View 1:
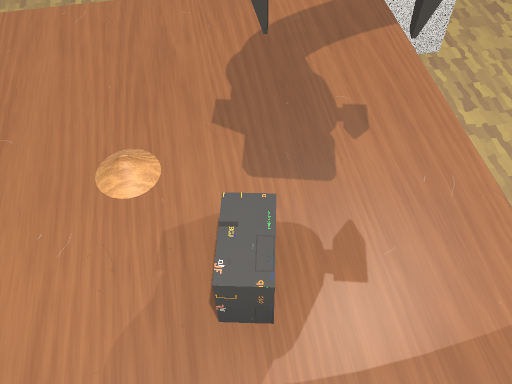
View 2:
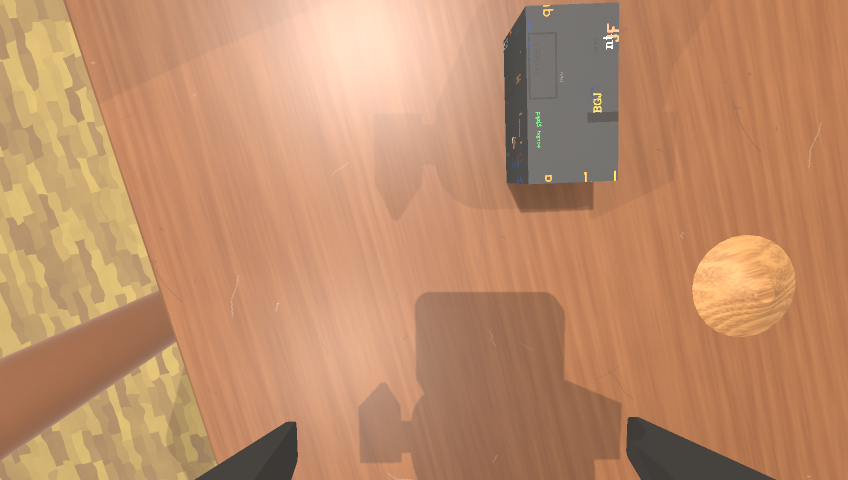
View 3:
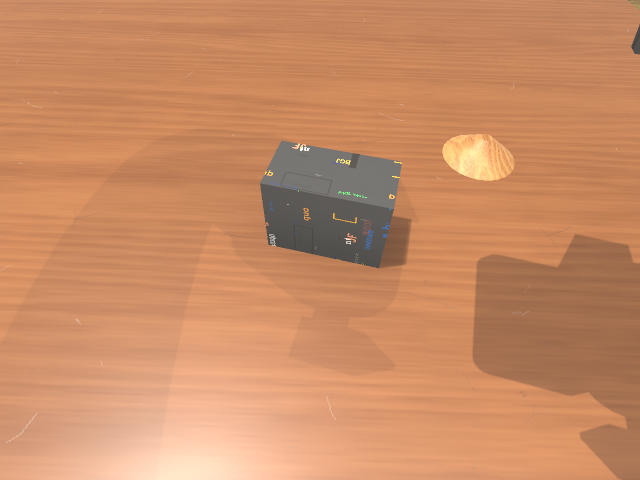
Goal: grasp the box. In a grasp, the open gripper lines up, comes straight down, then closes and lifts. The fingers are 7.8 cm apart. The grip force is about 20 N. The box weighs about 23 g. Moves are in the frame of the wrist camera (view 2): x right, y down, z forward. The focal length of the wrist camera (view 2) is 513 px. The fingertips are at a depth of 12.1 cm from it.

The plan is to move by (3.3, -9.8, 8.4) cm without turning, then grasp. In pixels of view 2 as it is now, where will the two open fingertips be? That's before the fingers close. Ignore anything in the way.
(430, 113) and (625, 111)

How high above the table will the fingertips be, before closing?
2.4 cm

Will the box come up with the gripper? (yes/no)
yes

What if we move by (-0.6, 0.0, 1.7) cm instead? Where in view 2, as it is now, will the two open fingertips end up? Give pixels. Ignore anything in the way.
(290, 414) and (579, 410)
